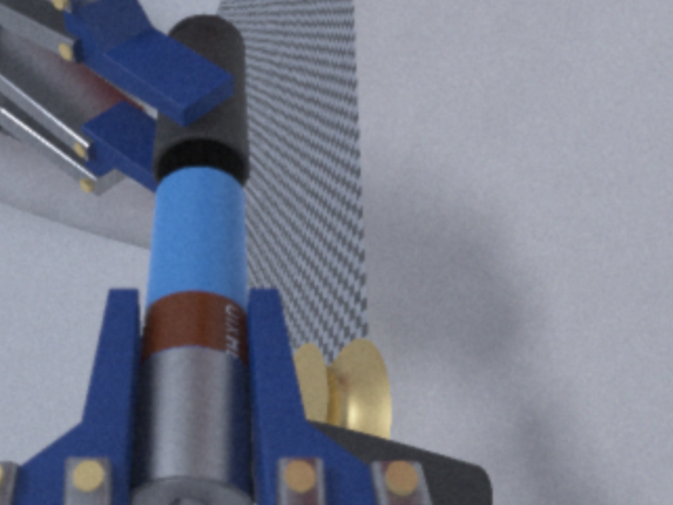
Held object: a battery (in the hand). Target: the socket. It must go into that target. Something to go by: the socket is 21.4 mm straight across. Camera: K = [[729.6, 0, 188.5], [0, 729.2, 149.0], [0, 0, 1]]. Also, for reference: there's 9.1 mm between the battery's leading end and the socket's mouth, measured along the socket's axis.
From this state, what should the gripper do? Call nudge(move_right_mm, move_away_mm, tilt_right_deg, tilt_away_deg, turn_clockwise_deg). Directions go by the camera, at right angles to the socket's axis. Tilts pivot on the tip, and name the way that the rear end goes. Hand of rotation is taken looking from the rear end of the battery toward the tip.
nudge(0.0, -0.1, 0, 0, 0)
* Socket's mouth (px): (200, 171)
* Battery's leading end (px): (200, 198)
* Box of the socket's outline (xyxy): [157, 138, 244, 201]
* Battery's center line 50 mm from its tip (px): (193, 394)
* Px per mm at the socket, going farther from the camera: 2.9
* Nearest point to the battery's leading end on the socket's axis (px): (200, 198)
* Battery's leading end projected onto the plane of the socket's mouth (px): (201, 171)
